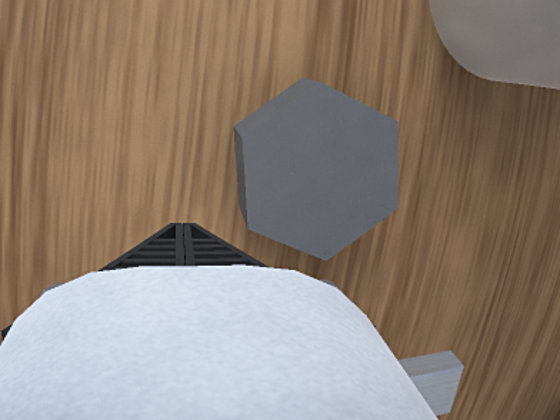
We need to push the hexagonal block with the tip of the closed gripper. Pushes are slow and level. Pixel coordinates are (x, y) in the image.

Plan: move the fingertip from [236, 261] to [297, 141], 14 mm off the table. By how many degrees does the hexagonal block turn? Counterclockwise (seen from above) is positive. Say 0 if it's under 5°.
-27
